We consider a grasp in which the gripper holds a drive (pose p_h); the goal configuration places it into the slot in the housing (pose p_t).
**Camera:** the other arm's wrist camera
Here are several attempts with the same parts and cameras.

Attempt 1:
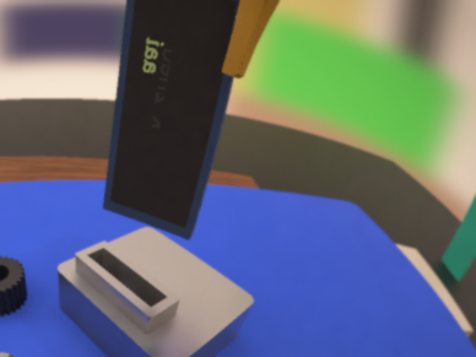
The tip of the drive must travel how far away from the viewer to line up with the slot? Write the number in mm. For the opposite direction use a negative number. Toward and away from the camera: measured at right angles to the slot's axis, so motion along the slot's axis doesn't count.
-4.7

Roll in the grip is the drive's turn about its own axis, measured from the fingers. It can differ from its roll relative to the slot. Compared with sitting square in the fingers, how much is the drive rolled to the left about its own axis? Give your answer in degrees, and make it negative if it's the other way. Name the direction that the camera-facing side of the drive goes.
-23

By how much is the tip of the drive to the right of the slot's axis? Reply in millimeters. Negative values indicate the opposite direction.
6.6

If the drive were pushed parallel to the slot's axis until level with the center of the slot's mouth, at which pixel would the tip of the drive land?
(139,270)

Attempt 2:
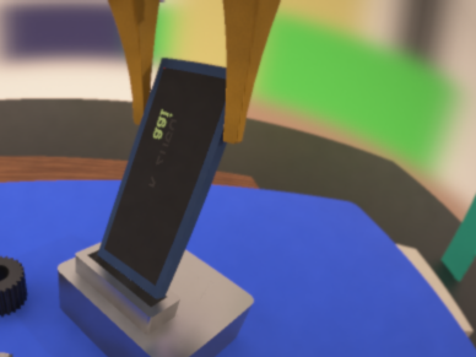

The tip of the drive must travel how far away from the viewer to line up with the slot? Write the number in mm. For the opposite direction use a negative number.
2.5

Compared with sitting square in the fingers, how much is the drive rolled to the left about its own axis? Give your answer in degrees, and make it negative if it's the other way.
-2

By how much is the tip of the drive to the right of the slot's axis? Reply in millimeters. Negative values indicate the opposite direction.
1.8

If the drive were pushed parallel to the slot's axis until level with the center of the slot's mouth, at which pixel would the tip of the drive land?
(128,278)

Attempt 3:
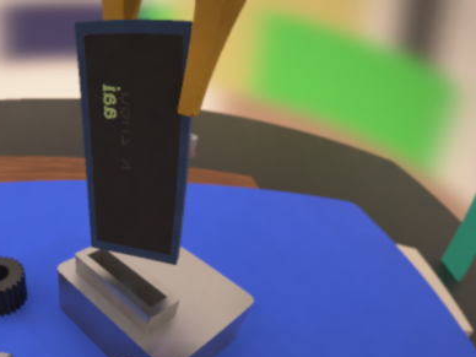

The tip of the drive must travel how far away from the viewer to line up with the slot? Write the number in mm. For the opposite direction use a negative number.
-3.5

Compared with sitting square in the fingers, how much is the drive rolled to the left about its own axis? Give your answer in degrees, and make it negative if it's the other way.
-21

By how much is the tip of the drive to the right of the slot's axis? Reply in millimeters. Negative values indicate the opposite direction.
3.0

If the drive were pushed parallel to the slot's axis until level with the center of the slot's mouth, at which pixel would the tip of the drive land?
(132,270)

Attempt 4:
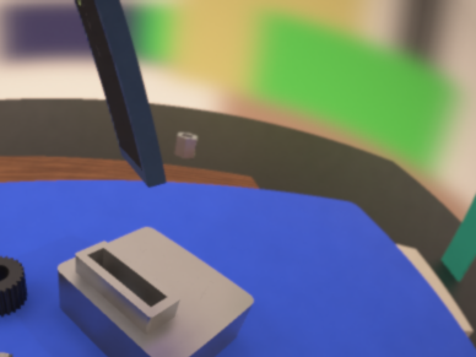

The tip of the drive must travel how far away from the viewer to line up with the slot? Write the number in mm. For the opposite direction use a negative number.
7.7

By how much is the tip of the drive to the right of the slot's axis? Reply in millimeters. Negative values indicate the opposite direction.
1.5

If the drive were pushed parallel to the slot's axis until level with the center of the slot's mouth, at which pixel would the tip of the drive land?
(127,286)

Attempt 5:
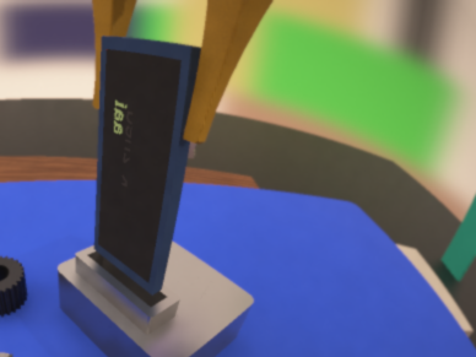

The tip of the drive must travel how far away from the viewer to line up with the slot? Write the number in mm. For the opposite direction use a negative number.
0.0

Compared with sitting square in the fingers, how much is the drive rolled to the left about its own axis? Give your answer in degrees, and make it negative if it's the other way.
0

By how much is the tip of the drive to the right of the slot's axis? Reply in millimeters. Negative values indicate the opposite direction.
0.0

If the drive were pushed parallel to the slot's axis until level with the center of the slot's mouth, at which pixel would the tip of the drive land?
(125,274)

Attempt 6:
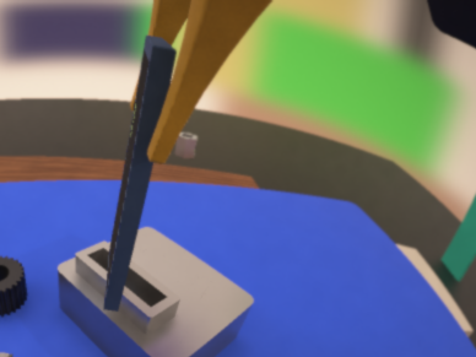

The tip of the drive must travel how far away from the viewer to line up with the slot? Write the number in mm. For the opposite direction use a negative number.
7.3

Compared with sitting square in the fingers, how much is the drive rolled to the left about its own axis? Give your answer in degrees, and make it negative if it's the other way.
6

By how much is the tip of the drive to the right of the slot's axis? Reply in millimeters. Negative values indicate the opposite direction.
-5.2

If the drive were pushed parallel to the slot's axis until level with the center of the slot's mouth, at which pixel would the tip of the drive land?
(112,283)

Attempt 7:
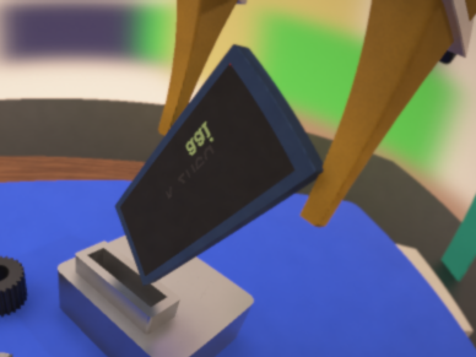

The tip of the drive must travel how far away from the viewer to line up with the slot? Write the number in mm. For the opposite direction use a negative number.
-7.7

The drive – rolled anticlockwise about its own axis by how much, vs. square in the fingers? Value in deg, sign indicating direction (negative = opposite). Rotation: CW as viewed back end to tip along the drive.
0

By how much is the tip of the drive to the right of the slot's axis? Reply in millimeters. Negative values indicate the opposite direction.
2.3

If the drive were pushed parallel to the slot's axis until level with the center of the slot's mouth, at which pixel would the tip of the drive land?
(131,265)
